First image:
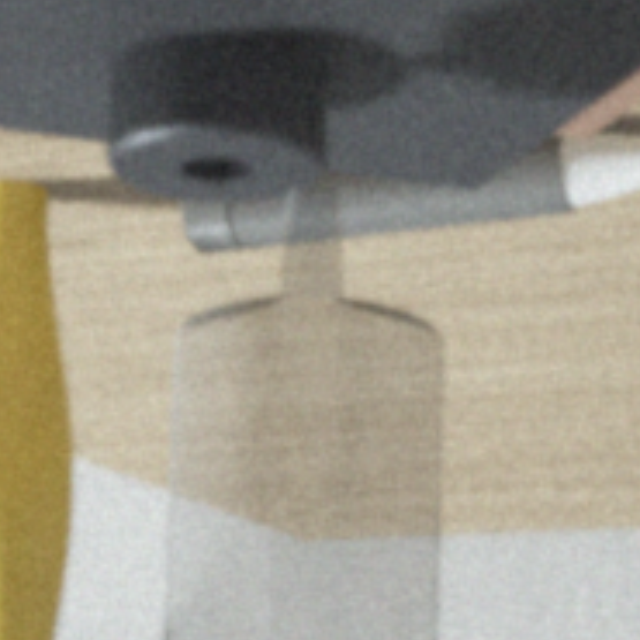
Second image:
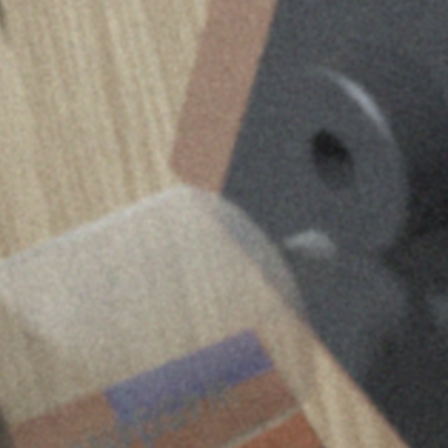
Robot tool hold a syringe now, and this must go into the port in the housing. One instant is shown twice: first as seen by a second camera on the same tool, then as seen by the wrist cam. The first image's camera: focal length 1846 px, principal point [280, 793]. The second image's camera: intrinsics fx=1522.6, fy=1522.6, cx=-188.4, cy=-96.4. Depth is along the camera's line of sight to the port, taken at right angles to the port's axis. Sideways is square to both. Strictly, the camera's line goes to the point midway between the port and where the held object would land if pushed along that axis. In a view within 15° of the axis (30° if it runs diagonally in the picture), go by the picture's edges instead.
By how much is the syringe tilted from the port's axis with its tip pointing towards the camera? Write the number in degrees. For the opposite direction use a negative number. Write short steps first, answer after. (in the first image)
If it were straight, the syringe would be seen about 72° from end-on
It's seen about 66° from end-on
Its tail end leans 72 - 66 = 6° closer to the camera, so its tip points farther from the camera
Final answer: -6
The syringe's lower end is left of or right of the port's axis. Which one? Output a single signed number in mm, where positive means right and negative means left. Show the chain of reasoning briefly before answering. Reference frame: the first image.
Tip at [314, 197], port at [216, 170]
Gap along the axis ≈ 2.5 mm
Pushed straight in, it lands at [314, 163]
Its miss has a component of 98.2 px right
Scale that way ≈ 13.14 px/mm
Offset = 98.2 / 13.14 = 7.5 mm
Final answer: +7.5
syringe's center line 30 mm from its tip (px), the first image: [302, 587]
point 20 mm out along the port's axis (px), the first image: [212, 431]
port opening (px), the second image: [332, 161]
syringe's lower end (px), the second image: [321, 253]
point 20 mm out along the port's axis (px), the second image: [138, 234]
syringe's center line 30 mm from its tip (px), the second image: [45, 389]
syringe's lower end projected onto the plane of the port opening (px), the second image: [344, 244]
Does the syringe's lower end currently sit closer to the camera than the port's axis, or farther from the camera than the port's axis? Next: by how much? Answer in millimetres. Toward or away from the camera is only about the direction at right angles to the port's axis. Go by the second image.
farther, 3.6 mm
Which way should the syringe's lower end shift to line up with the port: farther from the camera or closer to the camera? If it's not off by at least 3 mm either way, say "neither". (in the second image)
closer
